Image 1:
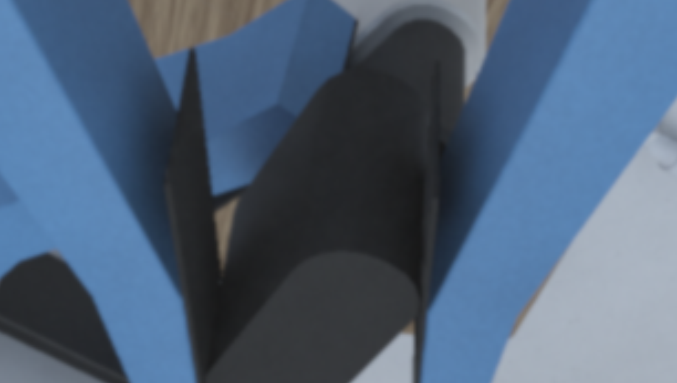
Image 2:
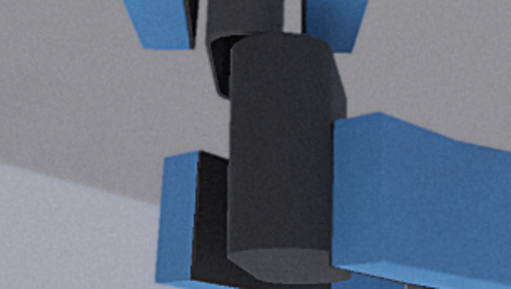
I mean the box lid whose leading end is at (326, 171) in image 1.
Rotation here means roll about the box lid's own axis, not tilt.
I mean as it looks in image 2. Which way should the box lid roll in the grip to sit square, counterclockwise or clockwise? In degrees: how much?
counterclockwise, 30°
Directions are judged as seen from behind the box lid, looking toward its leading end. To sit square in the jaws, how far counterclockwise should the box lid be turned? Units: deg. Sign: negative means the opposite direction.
30
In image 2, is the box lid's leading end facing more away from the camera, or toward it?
away
